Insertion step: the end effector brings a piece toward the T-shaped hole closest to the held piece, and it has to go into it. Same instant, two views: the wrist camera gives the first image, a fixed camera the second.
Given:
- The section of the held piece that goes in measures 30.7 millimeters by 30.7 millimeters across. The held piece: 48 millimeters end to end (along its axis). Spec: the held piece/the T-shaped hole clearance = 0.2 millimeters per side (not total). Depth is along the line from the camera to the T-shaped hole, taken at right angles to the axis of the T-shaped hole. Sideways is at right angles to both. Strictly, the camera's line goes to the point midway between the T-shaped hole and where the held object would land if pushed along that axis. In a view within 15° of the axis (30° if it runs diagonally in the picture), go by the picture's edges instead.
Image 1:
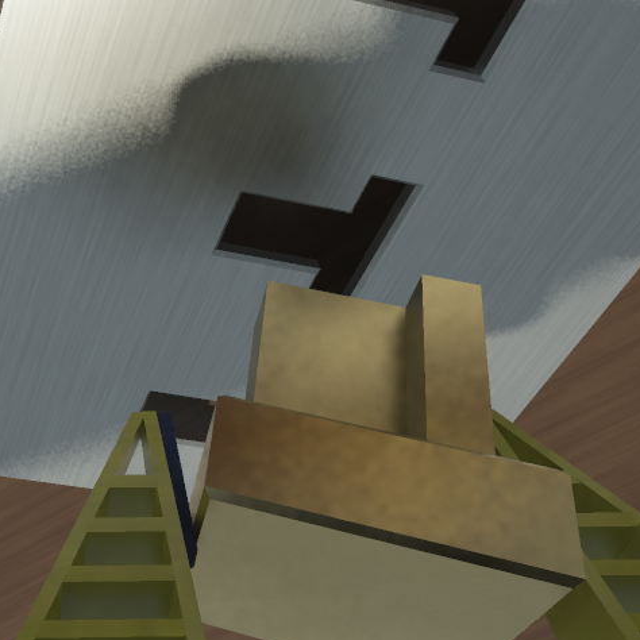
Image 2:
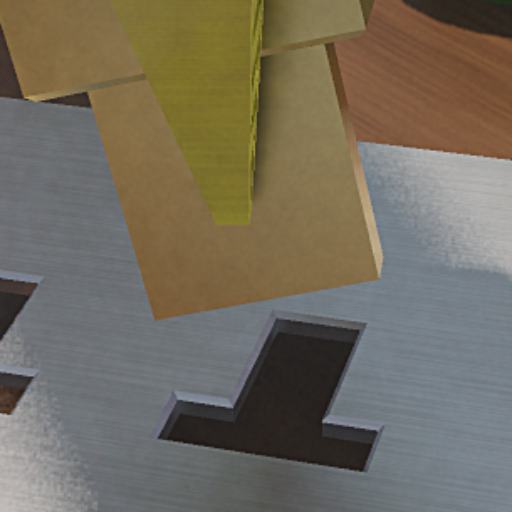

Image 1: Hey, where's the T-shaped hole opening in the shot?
(305, 238)
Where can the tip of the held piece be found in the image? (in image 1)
(352, 323)
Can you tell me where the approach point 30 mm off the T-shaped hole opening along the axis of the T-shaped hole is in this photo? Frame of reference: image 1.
(355, 349)
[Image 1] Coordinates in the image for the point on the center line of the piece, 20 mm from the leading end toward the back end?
(348, 425)
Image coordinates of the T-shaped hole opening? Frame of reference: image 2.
(289, 382)
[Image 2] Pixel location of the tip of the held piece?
(279, 260)
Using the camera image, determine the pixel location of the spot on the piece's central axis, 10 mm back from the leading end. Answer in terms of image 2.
(262, 193)
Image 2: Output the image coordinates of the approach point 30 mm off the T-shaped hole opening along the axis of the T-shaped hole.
(276, 218)
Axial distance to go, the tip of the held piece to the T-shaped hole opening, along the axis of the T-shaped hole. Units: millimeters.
23.9 mm
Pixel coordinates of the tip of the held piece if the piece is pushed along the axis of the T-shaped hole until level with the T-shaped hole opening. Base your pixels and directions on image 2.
(289, 388)
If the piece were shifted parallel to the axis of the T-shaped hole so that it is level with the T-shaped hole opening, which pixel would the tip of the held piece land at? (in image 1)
(312, 238)
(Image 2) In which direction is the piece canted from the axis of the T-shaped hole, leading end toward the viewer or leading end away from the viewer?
toward
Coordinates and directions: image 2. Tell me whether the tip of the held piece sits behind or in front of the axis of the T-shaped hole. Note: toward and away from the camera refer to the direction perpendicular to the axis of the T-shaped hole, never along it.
in front
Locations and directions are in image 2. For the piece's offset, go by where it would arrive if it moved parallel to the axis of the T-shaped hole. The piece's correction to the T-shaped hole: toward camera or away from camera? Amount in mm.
Away from camera, 1.4 mm.
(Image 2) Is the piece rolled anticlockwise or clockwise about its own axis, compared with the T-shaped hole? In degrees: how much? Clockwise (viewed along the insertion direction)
anticlockwise, 13.0 degrees
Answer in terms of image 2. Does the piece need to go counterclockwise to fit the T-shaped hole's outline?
No
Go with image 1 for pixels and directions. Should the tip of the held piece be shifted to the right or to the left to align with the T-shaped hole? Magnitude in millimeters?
left, 1.3 mm
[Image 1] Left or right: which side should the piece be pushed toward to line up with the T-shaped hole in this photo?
left
